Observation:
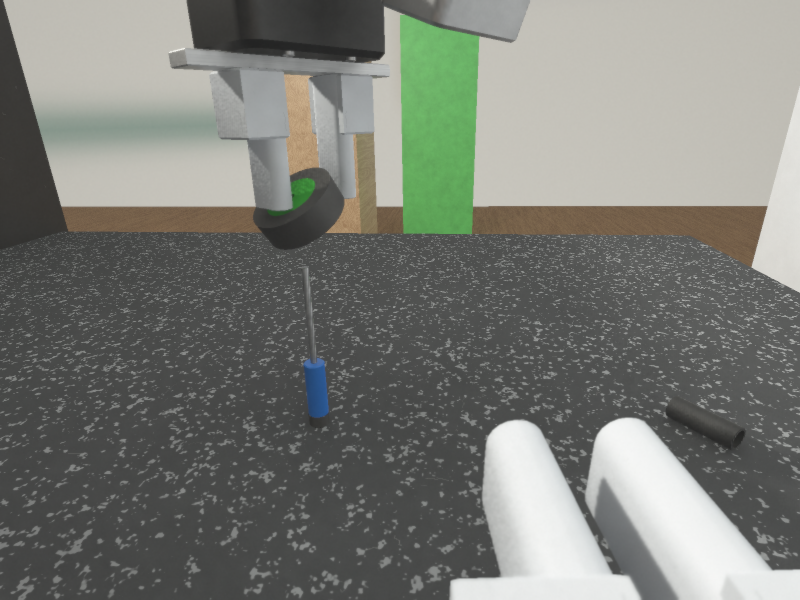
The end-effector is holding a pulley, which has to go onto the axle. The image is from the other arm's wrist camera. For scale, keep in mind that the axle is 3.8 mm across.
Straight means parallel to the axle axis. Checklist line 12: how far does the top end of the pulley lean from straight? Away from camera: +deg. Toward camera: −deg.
-21°
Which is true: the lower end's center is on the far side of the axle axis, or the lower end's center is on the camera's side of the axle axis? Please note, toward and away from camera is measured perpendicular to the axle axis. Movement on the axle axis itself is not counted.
Far side
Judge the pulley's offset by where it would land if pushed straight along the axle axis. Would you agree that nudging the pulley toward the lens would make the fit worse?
No
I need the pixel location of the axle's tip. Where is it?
[304, 267]
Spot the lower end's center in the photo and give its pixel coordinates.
[307, 219]
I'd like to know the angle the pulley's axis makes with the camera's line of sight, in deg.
62
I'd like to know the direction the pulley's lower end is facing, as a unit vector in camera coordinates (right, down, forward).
[0.41, 0.62, 0.67]
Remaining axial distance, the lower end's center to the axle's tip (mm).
23.1 mm
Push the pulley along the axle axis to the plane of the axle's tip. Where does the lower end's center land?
[311, 262]
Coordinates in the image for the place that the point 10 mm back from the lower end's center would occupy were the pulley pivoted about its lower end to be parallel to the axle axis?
[305, 200]
